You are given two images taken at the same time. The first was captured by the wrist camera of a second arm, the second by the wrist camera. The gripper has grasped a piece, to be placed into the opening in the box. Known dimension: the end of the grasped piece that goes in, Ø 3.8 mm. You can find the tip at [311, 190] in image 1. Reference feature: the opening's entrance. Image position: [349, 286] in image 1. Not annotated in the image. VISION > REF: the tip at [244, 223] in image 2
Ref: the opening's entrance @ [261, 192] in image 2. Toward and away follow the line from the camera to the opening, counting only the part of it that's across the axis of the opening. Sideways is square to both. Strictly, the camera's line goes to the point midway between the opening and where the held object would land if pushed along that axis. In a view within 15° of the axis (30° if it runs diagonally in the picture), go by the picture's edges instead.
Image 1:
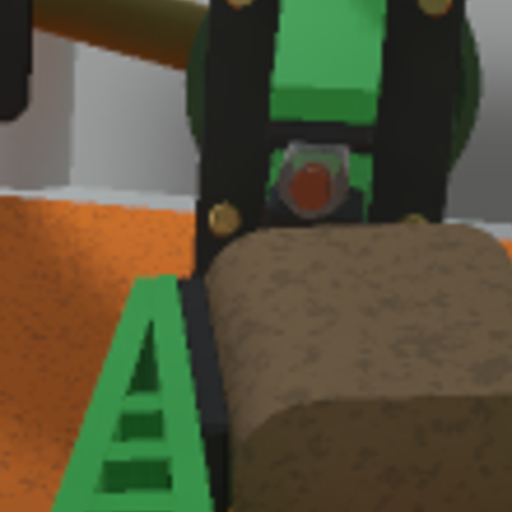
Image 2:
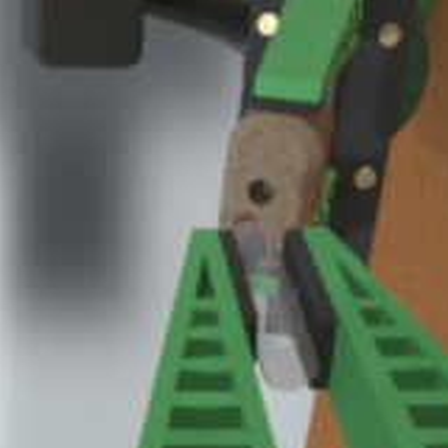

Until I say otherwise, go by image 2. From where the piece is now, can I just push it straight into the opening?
Not yet. Swing the piece's rear end 19.4° left and 3.1° closer to the camera, pivoting on its tip. Then guide it straight in.
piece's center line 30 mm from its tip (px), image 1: [317, 158]
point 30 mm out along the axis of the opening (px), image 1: [302, 146]
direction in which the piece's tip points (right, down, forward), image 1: [-0.19, 0.24, -0.95]
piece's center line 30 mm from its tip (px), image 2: [279, 336]
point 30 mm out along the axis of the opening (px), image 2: [232, 245]
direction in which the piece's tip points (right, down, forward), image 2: [0.02, -0.52, 0.86]
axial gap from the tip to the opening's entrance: 20.0 mm
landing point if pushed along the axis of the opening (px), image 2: [262, 190]
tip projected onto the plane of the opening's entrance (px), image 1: [344, 288]
